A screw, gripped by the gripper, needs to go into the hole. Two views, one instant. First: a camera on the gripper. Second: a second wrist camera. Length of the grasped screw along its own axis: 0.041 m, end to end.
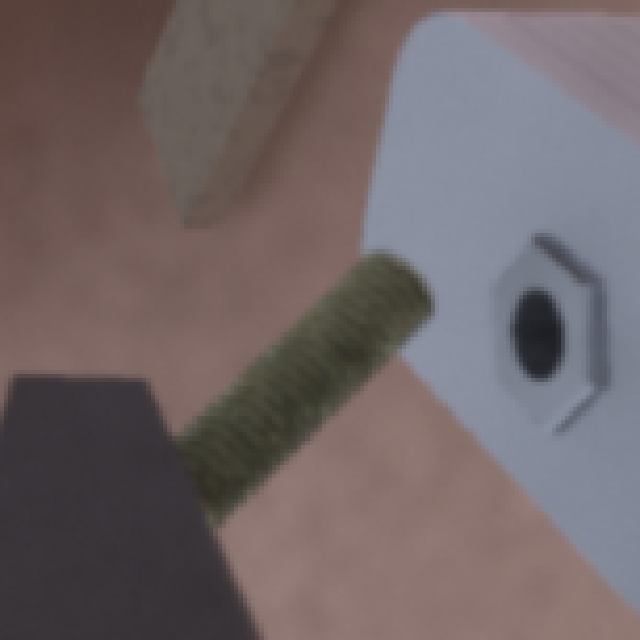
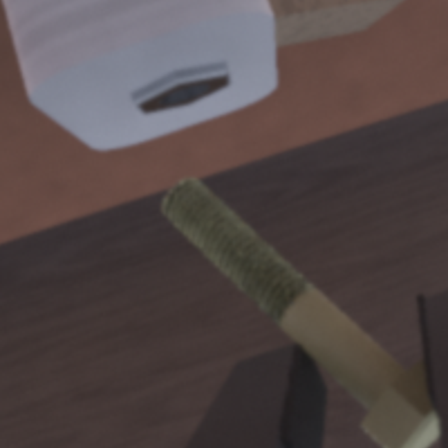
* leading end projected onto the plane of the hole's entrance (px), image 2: (152, 107)
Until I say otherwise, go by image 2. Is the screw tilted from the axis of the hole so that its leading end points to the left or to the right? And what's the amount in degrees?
left, 24°
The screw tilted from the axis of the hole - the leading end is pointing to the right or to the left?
left
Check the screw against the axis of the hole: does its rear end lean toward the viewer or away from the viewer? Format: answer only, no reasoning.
toward
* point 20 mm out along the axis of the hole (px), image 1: (273, 358)
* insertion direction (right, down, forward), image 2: [-0.33, -0.94, 0.08]
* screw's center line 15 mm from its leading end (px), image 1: (245, 436)
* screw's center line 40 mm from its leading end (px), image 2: (426, 425)
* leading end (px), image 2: (180, 196)
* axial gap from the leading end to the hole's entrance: 11.3 mm
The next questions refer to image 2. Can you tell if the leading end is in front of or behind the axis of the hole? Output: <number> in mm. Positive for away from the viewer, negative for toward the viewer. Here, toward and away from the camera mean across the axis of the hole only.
1.0
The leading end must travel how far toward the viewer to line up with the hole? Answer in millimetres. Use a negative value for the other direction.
1.0
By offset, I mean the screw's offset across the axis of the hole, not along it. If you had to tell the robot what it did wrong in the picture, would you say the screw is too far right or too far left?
I'd say it's too far left.
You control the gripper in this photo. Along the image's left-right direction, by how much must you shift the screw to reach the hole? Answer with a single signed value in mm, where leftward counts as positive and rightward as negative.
-4.2 mm
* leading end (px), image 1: (401, 284)
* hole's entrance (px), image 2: (184, 94)
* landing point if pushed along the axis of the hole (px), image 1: (546, 274)
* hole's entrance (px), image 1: (537, 335)
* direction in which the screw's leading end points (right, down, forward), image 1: [0.70, -0.61, 0.37]
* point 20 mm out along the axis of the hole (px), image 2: (236, 253)
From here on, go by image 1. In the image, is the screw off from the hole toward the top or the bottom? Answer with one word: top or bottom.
top
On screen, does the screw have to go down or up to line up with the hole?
Down
